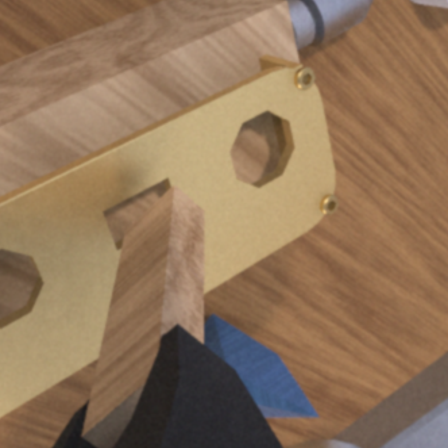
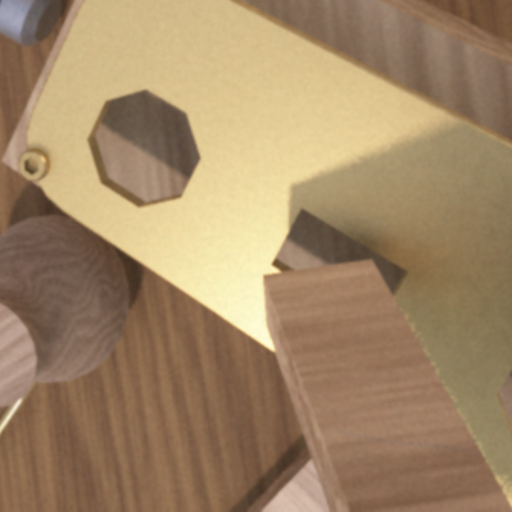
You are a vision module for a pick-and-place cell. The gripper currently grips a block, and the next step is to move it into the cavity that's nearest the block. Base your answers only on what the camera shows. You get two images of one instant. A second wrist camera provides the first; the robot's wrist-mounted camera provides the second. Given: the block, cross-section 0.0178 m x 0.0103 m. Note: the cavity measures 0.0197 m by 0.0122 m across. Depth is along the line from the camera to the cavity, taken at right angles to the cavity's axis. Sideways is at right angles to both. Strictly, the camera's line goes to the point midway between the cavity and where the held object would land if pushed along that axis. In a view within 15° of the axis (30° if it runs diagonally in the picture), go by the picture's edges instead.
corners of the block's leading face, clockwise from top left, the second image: (262, 274), (372, 259), (372, 310), (265, 325)
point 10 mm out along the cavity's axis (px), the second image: (329, 290)
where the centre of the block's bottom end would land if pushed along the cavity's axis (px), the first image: (146, 207)
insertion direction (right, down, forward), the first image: [-0.56, -0.31, 0.77]

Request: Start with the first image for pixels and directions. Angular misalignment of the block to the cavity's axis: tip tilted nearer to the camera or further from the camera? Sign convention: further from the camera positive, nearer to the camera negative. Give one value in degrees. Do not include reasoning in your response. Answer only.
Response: 21

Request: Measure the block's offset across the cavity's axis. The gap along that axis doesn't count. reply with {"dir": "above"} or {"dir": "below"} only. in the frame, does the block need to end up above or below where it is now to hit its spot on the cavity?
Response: {"dir": "below"}

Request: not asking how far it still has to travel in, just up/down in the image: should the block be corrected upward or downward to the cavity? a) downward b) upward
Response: a
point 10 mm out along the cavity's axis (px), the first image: (160, 226)
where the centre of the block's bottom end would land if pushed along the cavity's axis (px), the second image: (326, 269)
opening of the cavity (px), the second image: (337, 268)
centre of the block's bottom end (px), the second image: (318, 292)

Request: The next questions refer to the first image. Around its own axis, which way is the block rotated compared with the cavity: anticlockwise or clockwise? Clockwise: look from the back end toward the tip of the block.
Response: anticlockwise

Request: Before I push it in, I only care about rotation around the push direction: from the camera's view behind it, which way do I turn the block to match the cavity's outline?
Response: Clockwise
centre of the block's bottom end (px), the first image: (164, 220)
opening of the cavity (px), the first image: (142, 213)

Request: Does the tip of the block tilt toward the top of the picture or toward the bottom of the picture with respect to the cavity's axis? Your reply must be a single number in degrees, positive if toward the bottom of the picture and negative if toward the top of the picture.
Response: -24

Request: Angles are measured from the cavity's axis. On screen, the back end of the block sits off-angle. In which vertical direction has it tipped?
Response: Down
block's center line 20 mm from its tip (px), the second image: (362, 391)
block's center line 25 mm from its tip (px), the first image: (159, 272)
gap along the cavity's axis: 10.4 mm

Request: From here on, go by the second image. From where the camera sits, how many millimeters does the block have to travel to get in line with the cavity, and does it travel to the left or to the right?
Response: 1.5 mm, to the right

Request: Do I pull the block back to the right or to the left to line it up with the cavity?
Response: right

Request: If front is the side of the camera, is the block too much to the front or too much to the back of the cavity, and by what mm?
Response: Too much to the back, 1.0 mm.

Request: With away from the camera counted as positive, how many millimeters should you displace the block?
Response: -1.0 mm
